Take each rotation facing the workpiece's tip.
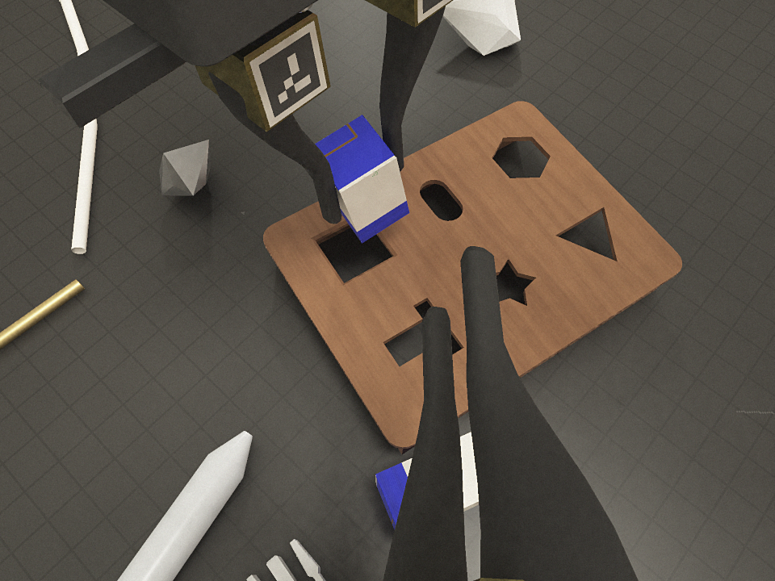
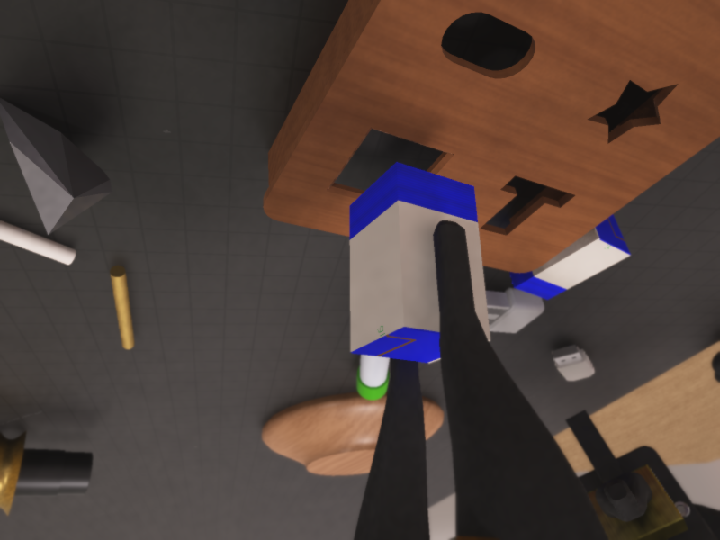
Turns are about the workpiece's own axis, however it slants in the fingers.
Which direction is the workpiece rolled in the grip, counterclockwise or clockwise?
counterclockwise
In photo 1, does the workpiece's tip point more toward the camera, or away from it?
away
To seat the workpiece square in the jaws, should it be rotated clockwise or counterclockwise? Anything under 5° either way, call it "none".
clockwise
